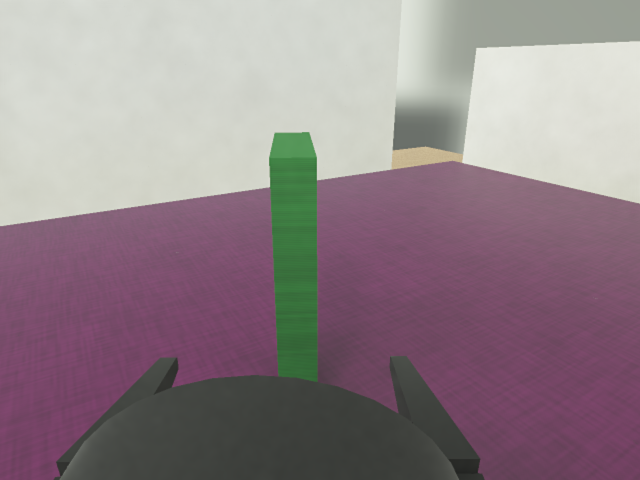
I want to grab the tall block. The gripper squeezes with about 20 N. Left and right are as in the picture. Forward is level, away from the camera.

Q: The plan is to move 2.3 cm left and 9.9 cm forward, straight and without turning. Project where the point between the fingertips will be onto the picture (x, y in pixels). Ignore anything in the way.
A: (255, 242)

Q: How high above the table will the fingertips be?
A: 5.8 cm

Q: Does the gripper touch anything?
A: Yes

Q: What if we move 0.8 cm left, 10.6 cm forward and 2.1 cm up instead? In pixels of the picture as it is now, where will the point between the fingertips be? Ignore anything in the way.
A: (283, 199)

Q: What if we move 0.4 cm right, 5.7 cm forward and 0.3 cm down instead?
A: (303, 284)

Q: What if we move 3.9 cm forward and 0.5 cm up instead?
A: (291, 288)

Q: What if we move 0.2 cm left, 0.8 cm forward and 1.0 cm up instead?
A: (279, 319)

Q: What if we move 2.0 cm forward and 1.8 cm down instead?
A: (289, 367)

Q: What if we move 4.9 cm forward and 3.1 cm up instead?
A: (291, 216)

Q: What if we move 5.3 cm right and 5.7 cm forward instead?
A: (415, 278)

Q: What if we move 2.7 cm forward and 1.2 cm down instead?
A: (290, 342)
